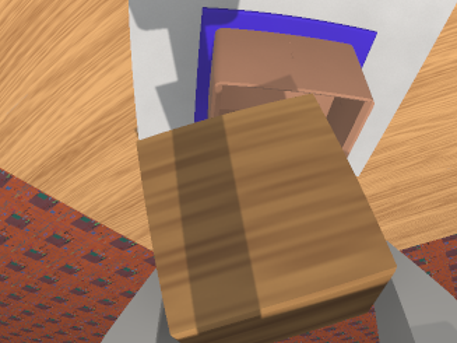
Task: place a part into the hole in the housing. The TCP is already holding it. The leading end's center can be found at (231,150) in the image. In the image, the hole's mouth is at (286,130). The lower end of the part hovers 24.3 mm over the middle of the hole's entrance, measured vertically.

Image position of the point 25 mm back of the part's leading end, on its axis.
(251,211)
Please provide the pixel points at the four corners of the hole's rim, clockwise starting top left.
(222,89), (366,104), (336,164), (214,156)
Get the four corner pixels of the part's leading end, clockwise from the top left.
(139,139), (308,94), (305,161), (169,200)
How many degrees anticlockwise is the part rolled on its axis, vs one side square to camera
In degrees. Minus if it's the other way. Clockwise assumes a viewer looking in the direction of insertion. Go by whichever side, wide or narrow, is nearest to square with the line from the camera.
-4
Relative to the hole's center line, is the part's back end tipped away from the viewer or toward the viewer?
away
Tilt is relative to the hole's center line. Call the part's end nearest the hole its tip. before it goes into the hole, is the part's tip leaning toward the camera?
yes
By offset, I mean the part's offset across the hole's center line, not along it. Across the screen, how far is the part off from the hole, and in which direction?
20.4 mm to the left
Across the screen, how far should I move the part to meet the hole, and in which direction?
20.4 mm to the right
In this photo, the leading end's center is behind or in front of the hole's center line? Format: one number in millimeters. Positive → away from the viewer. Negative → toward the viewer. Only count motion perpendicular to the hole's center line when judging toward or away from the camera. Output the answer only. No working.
-17.5
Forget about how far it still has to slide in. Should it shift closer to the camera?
No
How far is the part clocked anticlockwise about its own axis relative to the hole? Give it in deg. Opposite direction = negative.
14
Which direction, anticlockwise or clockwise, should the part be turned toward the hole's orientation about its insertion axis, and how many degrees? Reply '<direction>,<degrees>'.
clockwise,14
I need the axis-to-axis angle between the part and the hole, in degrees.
13
